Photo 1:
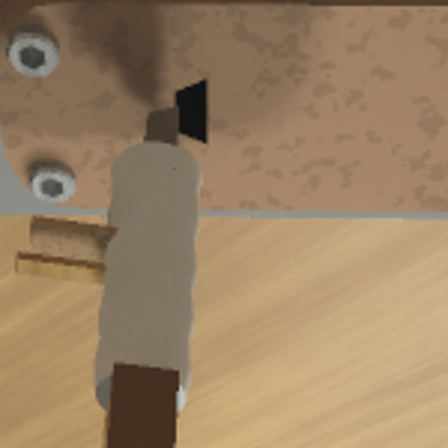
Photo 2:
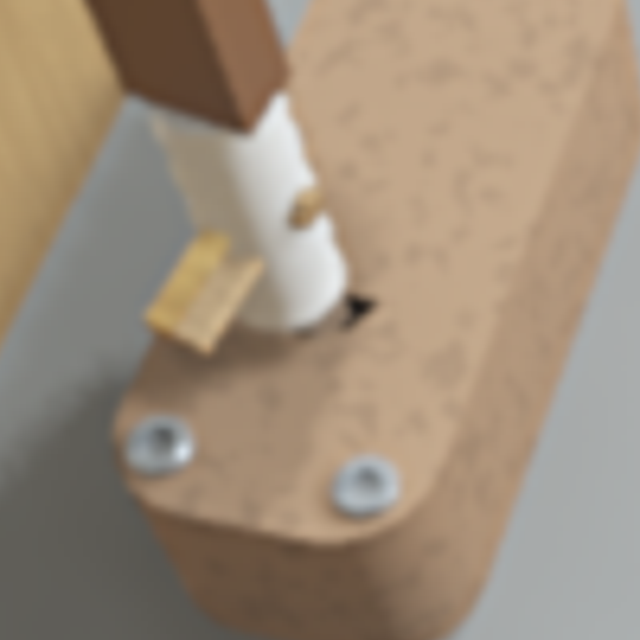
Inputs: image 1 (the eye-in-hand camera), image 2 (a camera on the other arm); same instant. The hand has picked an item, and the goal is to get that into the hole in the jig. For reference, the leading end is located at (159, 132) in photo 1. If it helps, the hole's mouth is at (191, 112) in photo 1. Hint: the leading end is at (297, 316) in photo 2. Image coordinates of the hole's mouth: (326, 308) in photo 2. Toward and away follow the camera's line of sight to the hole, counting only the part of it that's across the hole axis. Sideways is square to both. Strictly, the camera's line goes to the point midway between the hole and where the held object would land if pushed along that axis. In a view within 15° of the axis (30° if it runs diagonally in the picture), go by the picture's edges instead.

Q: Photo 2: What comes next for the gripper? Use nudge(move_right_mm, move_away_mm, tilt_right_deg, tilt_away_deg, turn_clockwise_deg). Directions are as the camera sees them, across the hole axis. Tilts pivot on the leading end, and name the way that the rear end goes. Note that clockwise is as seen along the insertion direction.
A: nudge(2.7, 2.5, -1, 3, -9)
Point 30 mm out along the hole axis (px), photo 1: (186, 317)
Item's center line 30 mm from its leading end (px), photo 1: (144, 349)
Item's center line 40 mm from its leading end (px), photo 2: (197, 55)
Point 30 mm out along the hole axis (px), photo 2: (250, 112)
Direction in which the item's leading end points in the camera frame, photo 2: [0.00, 0.55, 0.83]
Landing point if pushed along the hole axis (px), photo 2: (306, 339)
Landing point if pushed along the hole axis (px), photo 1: (160, 108)
